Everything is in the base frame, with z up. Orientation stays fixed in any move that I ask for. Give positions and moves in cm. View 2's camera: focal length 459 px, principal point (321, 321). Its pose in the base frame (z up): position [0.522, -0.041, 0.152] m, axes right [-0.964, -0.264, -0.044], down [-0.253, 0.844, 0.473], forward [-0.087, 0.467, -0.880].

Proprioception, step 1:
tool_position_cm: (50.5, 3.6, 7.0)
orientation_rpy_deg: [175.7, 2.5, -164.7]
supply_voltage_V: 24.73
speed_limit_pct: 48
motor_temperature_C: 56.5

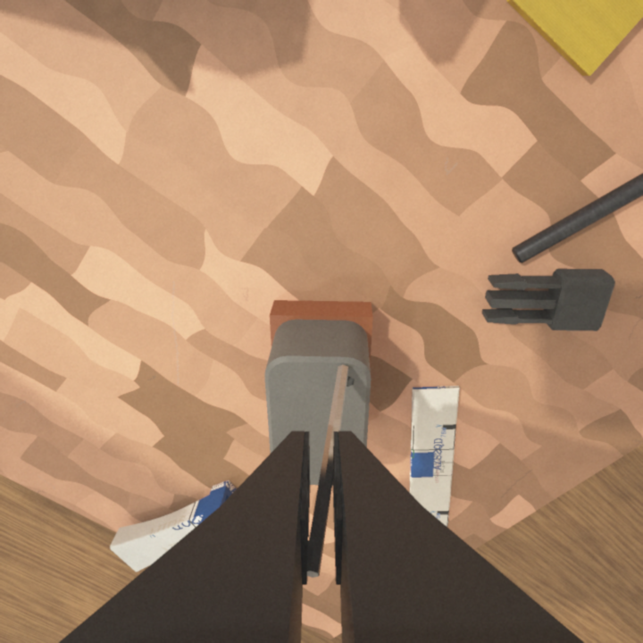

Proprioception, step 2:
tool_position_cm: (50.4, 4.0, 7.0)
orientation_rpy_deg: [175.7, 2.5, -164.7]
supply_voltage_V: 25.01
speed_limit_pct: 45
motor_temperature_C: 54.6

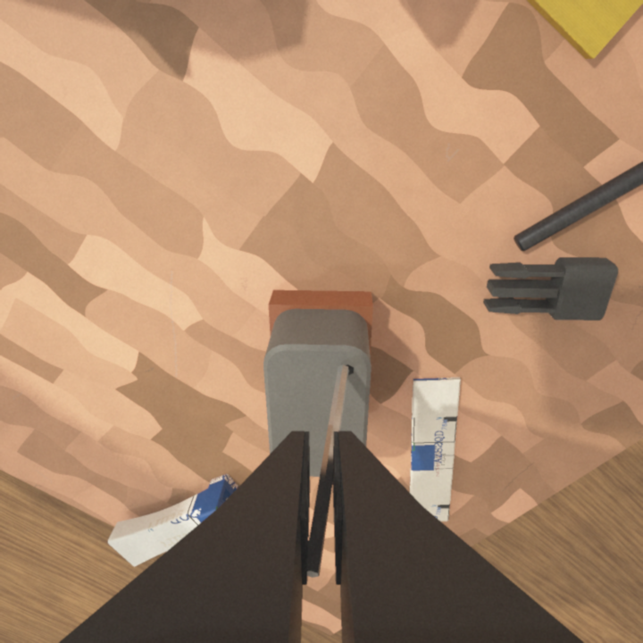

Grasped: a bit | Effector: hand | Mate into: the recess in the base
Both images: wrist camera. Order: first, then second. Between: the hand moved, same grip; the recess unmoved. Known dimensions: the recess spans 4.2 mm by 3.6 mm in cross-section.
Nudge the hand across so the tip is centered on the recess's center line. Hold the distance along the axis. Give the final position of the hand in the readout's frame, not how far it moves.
(50.2, 4.1, 7.0)
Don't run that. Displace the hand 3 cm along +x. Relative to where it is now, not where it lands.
(3.0, 0.0, 0.0)
